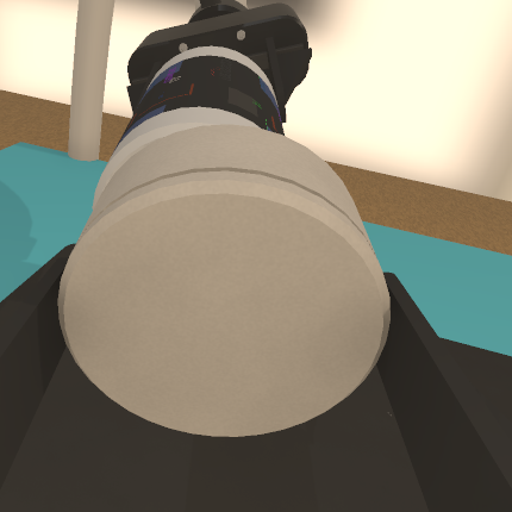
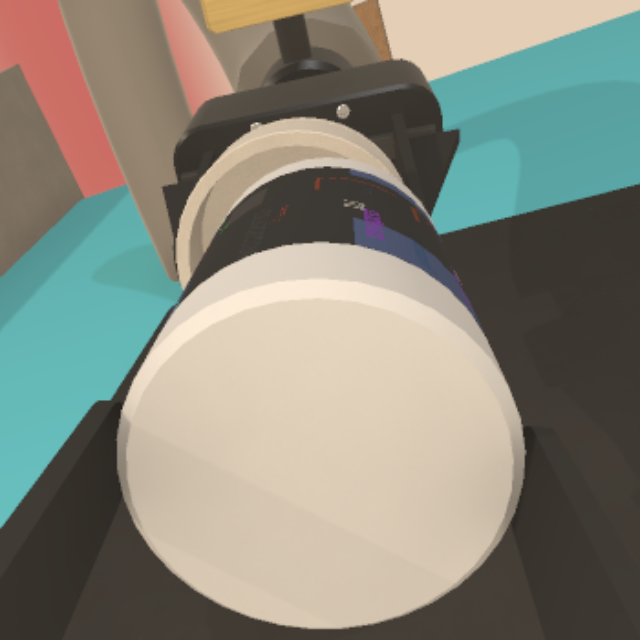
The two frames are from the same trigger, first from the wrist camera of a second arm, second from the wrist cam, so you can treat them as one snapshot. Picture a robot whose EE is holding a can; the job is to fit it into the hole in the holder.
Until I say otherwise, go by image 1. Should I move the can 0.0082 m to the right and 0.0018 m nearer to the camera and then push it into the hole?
Yes. It's already straight, so go ahead.
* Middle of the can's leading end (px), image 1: (194, 229)
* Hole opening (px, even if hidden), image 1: (222, 256)
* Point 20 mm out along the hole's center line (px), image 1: (224, 219)
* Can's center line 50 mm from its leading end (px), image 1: (203, 162)
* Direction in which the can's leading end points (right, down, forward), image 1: [-0.08, 0.59, -0.81]
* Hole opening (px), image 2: (296, 260)
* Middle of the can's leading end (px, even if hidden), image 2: (324, 276)
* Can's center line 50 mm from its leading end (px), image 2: (321, 348)
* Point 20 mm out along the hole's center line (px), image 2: (291, 282)
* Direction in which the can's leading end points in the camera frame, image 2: [0.11, -0.48, 0.87]
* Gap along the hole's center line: 0.0156 m
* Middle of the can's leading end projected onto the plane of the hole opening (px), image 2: (325, 260)
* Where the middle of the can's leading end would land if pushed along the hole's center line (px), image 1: (190, 259)
